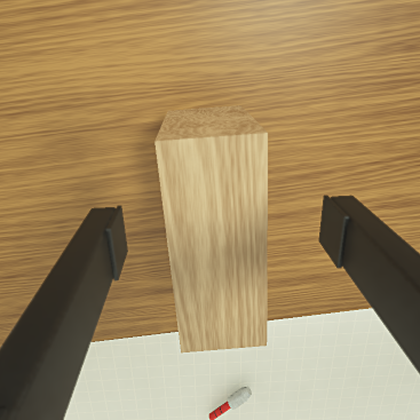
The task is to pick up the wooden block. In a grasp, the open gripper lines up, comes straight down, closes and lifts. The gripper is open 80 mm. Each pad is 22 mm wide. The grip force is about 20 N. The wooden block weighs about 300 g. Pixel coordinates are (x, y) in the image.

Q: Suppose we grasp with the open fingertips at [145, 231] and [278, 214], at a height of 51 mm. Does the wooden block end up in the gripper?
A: Yes.
